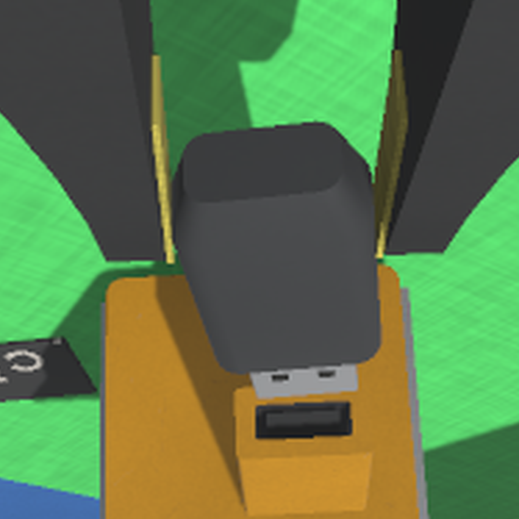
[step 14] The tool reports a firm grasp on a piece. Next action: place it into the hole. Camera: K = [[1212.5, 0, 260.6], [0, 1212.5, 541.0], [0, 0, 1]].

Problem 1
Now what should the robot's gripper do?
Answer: Swing the piece's tail end 5° right, pivoting on its leading end. Move the piece 0.9 mm away from the camera. Then slide it straight in.

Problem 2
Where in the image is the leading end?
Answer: (306, 378)

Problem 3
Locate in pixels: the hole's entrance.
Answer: (303, 420)

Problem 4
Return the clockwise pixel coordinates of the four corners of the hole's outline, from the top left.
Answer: (254, 405), (350, 400), (352, 435), (255, 440)

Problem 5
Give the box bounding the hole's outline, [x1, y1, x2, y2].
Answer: [254, 400, 352, 440]

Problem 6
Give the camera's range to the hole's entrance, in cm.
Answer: 15.8 cm

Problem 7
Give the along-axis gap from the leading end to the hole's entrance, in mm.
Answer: 14.2 mm

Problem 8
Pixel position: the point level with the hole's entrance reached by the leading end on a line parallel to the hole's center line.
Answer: (306, 426)

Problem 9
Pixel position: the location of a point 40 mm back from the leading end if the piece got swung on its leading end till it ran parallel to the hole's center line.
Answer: (305, 174)
